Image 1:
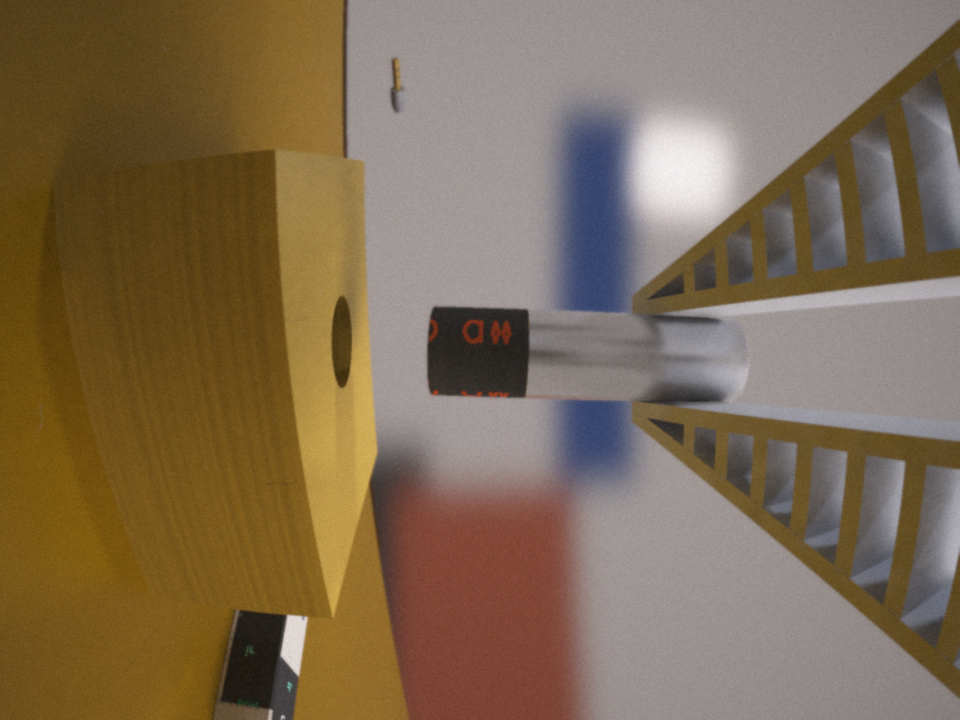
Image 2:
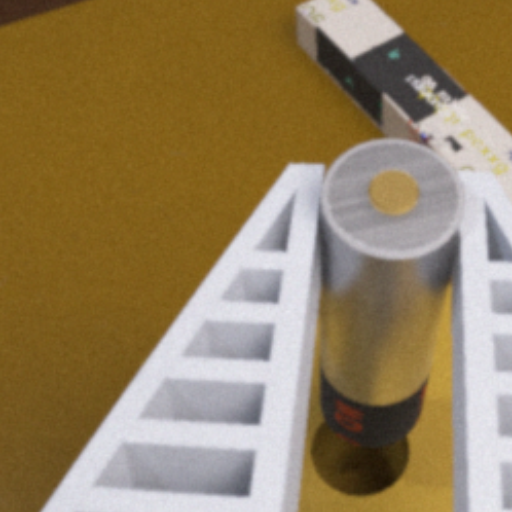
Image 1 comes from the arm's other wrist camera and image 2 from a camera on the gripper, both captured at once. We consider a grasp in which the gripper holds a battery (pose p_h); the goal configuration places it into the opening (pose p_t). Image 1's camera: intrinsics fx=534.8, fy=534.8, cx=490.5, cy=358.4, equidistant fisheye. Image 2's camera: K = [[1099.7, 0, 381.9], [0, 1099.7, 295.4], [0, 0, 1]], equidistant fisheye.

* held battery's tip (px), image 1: [431, 350]
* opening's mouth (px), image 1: [342, 341]
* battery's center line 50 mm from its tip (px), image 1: [668, 358]
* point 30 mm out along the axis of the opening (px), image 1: [488, 341]
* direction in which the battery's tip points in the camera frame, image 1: [-1.00, -0.03, 0.00]
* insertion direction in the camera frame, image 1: [-1.00, 0.00, -0.05]
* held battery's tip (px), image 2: [371, 400]
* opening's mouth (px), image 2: [360, 450]
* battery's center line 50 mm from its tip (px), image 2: [386, 256]
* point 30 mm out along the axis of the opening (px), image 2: [361, 378]
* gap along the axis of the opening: 18.3 mm
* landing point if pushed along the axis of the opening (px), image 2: [370, 442]
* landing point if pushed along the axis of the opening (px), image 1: [344, 350]
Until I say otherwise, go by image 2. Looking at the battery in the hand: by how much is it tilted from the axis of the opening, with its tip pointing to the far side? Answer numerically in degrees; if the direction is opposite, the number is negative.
3
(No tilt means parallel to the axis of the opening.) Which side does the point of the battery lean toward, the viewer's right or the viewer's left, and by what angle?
The viewer's left, 2°
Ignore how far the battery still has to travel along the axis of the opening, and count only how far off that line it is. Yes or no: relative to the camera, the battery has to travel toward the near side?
Yes
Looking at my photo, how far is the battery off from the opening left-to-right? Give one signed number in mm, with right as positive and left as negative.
+1.8 mm
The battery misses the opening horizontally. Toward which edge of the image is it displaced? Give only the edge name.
right
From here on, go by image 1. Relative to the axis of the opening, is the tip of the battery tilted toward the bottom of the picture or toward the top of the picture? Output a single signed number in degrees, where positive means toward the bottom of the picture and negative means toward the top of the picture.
-2
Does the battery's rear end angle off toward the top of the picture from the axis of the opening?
no
